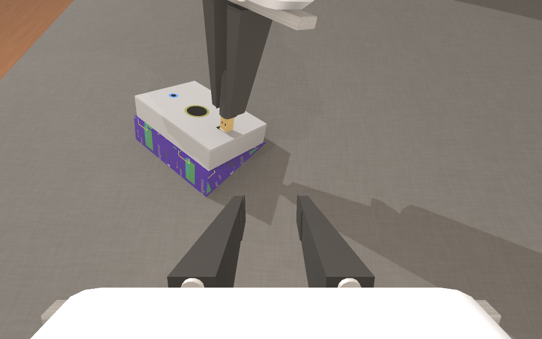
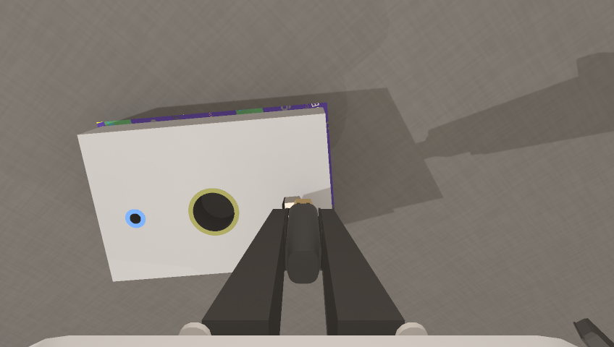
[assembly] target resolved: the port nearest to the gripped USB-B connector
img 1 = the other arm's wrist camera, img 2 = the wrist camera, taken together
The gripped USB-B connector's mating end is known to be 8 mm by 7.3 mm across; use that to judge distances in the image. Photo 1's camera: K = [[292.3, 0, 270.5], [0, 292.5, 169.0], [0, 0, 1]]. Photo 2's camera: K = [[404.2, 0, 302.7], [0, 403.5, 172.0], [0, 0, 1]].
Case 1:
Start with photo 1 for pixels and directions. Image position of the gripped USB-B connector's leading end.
(226, 128)
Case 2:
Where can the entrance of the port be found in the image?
(223, 128)
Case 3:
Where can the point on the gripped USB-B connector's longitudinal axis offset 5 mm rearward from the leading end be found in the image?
(227, 123)
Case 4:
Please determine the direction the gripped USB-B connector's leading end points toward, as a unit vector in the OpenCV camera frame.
[-0.18, 0.76, 0.63]
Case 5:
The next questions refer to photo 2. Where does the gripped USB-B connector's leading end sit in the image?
(303, 207)
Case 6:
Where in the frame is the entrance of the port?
(292, 205)
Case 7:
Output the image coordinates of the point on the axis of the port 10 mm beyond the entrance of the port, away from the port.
(292, 215)
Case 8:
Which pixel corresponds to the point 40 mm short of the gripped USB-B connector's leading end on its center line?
(303, 256)
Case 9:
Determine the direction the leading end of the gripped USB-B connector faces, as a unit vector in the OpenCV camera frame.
[0.00, -0.28, 0.96]
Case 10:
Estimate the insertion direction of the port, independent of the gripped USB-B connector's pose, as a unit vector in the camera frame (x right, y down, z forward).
[0.00, -0.28, 0.96]
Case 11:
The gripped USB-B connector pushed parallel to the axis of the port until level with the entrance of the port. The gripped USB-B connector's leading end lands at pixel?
(303, 205)
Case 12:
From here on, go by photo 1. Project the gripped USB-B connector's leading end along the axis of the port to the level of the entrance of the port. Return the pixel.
(226, 130)
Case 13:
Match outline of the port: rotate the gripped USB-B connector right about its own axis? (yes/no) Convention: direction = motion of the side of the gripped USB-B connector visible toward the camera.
Yes
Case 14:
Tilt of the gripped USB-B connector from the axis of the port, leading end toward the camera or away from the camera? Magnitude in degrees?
0 degrees
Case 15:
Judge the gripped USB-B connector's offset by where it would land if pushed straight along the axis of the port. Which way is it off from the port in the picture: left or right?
Right
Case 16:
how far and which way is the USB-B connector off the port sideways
2.7 mm right
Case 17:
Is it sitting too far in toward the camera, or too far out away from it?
Too far in toward the camera
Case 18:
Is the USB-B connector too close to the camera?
Yes.
